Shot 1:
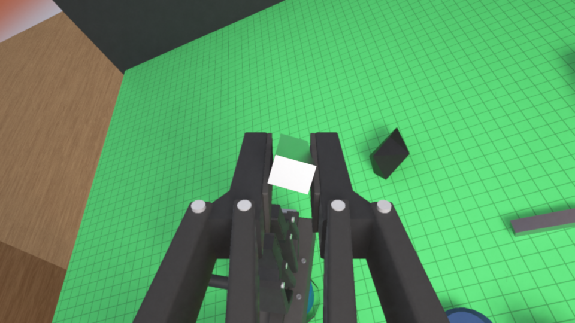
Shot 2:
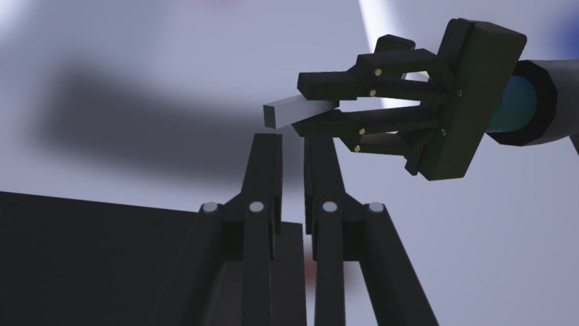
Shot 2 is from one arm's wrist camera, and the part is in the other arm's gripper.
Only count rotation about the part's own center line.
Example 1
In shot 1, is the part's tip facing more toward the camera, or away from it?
away
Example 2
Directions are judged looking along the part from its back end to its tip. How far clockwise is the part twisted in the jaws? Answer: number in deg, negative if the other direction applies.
16
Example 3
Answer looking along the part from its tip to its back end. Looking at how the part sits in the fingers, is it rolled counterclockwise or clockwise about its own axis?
counterclockwise
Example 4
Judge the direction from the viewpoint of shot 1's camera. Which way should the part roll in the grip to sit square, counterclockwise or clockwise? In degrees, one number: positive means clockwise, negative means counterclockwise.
-16
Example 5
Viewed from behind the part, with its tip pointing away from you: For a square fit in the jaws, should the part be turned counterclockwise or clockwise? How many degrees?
counterclockwise, 16°
